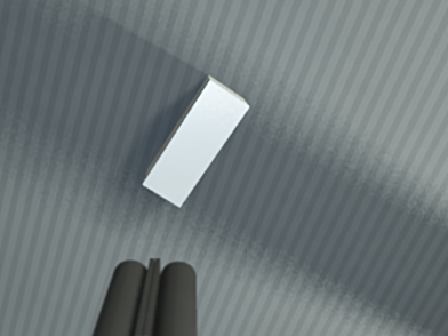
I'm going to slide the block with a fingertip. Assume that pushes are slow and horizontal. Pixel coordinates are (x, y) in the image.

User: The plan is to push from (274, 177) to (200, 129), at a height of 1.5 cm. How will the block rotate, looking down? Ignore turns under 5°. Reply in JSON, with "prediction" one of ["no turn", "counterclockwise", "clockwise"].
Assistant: {"prediction": "counterclockwise"}
